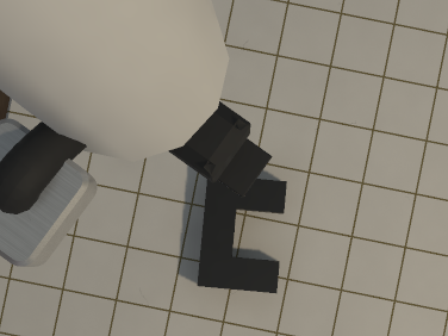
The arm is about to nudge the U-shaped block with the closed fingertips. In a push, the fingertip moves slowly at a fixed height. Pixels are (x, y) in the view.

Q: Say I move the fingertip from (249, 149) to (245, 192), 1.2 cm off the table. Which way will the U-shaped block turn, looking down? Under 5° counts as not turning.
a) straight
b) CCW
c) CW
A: a
